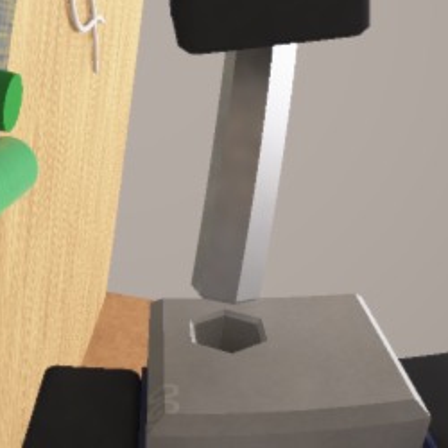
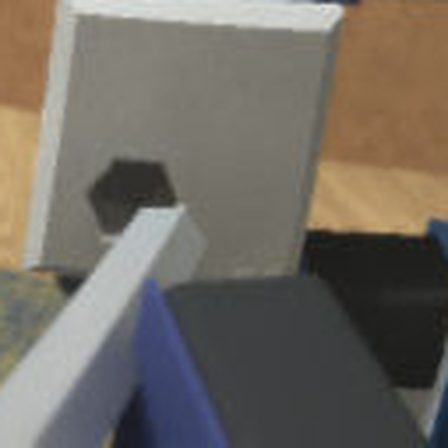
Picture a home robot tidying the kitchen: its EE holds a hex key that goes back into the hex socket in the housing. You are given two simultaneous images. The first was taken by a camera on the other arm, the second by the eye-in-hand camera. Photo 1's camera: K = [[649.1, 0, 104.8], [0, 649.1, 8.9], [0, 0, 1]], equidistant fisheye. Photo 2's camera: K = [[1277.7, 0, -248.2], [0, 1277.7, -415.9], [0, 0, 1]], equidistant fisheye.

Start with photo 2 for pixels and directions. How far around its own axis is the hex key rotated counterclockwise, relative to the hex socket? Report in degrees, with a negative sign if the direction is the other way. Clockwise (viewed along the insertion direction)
10
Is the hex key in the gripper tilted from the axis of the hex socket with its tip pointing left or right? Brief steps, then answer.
Tip at (164, 242)
30 mm back along its center line: (88, 362)
If it were straight, that would be at (183, 425)
The difference has a component of 90.4 px left
At about 16.45 px/mm, that's 90.4 / 16.45 = 5.5 mm
Its back end leans asin(5.5 / 30) = 11° that way, so its tip points right
Answer: Right
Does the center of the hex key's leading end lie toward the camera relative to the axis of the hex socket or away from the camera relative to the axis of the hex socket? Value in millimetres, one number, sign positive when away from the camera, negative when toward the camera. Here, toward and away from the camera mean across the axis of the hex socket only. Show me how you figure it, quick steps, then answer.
Photo 2: tip at (164, 242), hex socket at (132, 201)
Photo 1: tip at (224, 295), hex socket at (227, 330)
Let g be the gap along the axis, d the offset away from photo 2's camera, and s the offset to the right in photo 2
s ≈ 2.3 mm
In photo 2 it looks 3.8 mm out along the axis: 0.37 g + 0.93 d - 0.03 s = 3.8
In photo 1 it looks 3.6 mm out along the axis: 0.84 g - 0.21 d - 0.49 s = 3.6
Solving: g = 6.1 mm, d = 1.7 mm
Answer: 1.7
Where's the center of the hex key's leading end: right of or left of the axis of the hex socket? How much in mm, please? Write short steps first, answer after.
Tip at (164, 242), hex socket at (132, 201)
Gap along the axis ≈ 6.1 mm
Pushed straight in, it lands at (161, 215)
Its miss has a component of 26.7 px right
Scale that way ≈ 11.49 px/mm
Offset = 26.7 / 11.49 = 2.3 mm
Answer: Right, 2.3 mm
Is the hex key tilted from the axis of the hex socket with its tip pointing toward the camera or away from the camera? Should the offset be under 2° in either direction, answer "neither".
Away
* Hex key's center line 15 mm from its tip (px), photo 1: (247, 152)
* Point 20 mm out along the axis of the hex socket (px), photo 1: (241, 160)
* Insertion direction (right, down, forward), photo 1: [-0.01, 1.00, 0.08]
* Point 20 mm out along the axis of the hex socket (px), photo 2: (138, 298)
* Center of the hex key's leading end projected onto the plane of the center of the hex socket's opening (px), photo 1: (219, 343)
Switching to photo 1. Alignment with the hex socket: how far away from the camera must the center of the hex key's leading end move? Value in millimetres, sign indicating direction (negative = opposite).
2.8
